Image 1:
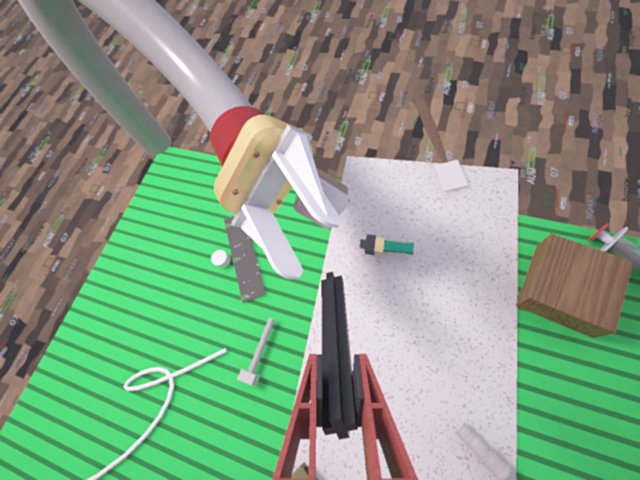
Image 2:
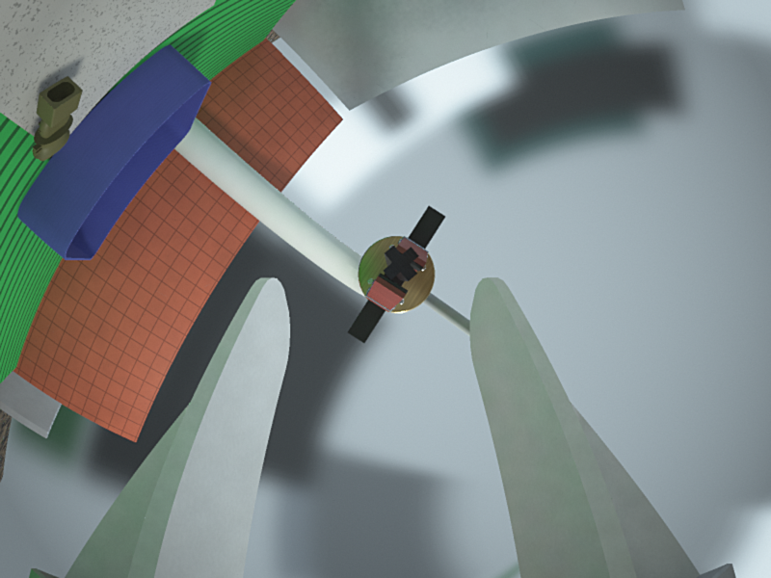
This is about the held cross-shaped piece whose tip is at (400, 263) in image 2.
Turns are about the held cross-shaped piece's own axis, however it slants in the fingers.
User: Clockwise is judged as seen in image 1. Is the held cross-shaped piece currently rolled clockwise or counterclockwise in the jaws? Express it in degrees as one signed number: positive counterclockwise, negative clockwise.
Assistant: 17
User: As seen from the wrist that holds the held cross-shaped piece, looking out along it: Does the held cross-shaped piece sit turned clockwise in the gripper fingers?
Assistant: No
